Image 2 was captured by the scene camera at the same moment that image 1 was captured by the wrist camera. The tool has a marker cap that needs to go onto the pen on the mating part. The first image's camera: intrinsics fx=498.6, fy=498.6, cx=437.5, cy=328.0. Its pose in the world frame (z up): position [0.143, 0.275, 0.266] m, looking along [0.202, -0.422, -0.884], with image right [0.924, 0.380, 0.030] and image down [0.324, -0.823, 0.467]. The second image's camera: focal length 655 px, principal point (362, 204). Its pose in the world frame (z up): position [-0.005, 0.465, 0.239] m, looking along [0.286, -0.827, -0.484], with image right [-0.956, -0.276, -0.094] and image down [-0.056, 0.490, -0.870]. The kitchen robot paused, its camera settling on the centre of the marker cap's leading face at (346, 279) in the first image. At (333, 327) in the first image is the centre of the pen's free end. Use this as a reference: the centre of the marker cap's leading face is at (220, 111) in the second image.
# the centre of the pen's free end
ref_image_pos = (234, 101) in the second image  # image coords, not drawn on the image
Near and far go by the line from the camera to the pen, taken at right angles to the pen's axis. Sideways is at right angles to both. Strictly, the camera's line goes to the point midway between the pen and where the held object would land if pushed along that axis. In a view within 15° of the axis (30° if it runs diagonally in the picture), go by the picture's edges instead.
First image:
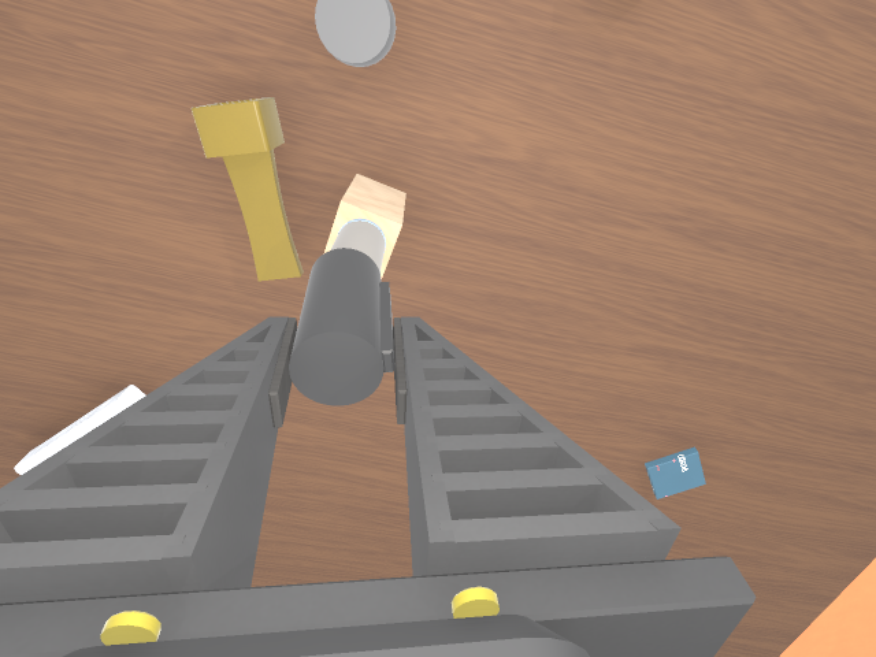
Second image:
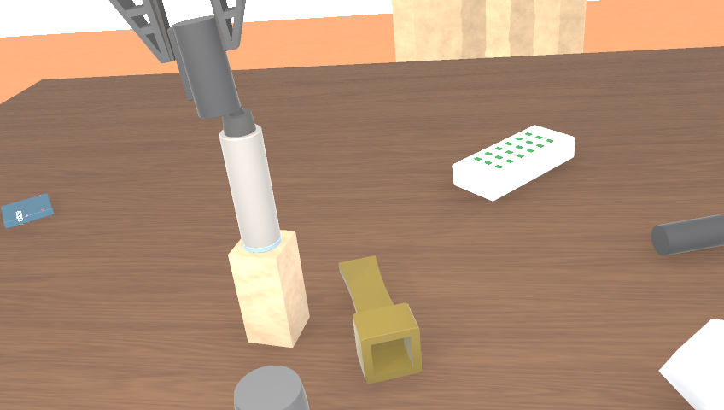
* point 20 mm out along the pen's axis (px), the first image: (320, 364)
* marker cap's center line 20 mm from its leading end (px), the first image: (342, 318)
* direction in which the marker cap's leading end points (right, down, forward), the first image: [-0.11, -0.54, 0.83]
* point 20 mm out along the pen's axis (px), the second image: (226, 59)
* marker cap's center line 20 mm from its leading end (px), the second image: (207, 68)
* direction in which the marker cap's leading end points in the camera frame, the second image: [0.18, 0.90, 0.41]
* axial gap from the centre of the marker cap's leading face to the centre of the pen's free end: 1.2 mm
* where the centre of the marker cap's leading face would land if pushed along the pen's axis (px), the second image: (220, 114)
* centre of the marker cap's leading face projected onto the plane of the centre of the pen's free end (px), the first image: (346, 278)

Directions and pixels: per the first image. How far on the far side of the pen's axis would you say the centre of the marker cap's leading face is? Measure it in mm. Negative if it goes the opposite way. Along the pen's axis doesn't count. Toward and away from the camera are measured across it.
-16.1

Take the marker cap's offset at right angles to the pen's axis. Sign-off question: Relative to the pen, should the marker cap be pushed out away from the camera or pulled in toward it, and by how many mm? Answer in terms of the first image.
Out away from the camera, 16.1 mm

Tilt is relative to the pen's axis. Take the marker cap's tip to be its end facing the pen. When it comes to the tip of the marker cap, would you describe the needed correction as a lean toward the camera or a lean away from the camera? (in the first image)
Away

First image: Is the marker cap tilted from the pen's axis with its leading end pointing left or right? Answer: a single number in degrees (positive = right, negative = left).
-6

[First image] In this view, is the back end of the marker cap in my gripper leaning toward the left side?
No
